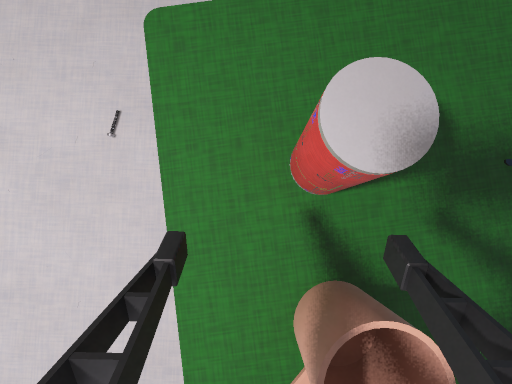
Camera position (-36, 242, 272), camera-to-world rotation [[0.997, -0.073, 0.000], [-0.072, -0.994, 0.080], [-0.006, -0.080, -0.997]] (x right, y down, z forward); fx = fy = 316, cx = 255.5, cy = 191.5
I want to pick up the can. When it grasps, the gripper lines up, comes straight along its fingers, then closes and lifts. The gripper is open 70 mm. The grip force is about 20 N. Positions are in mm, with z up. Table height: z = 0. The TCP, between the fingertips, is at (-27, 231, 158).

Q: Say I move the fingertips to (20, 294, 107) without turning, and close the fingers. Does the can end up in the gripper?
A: Yes

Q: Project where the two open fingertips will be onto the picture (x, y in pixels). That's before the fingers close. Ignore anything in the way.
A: (288, 111) and (420, 113)

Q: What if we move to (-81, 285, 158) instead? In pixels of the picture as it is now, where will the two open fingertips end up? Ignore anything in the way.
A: (31, 109) and (221, 111)

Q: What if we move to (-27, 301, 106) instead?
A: (201, 105) and (332, 107)

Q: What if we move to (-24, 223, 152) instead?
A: (200, 264) and (388, 267)
